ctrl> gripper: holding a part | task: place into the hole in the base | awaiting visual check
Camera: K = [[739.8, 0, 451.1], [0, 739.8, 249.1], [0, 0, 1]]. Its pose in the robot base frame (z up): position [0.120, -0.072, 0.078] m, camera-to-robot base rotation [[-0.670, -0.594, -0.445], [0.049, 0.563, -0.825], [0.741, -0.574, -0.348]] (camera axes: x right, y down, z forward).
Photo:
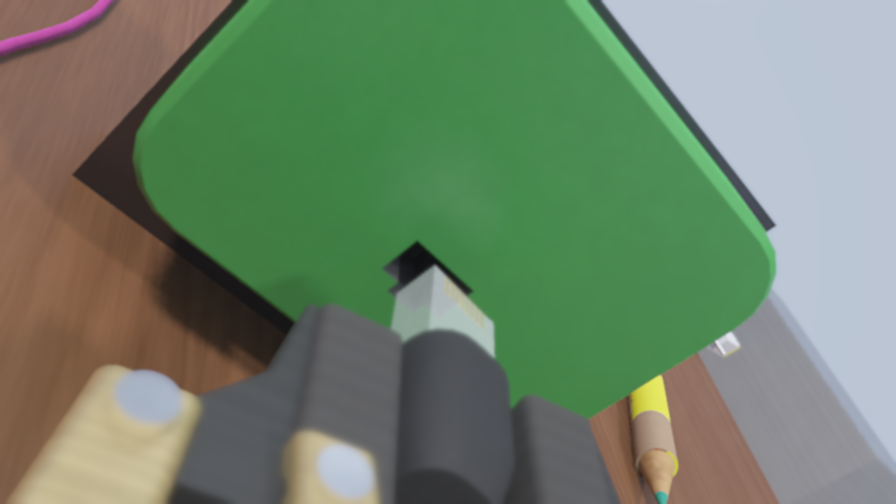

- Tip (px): (445, 307)
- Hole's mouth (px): (428, 279)
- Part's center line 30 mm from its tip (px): (434, 481)
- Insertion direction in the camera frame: [-0.02, -0.54, 0.84]
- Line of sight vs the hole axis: 35 degrees
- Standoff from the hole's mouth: 9.5 mm
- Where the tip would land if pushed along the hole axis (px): (444, 267)

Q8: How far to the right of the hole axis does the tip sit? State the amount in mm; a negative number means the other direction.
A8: 2.3

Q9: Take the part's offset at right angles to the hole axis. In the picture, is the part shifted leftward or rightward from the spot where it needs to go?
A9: It's shifted rightward.

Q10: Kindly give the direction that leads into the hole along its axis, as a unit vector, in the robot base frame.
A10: [-0.04, -1.00, 0.00]

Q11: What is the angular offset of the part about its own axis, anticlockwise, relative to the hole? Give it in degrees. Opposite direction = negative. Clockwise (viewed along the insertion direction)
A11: -1

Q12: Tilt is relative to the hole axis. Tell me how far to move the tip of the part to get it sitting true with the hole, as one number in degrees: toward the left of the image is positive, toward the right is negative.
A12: 3°

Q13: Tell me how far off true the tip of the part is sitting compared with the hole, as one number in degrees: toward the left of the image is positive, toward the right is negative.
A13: -3°

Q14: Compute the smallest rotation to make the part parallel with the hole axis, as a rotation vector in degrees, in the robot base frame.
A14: [0, 0, 4]

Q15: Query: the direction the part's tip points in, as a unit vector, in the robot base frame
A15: [-0.12, -0.99, 0.00]

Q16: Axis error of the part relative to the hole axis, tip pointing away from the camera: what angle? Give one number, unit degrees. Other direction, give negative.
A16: 3

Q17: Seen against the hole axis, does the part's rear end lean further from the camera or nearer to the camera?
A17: Nearer

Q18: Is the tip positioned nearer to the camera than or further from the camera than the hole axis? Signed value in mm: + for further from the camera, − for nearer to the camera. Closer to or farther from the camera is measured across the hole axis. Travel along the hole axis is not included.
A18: -2.2

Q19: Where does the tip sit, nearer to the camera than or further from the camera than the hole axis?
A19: Nearer
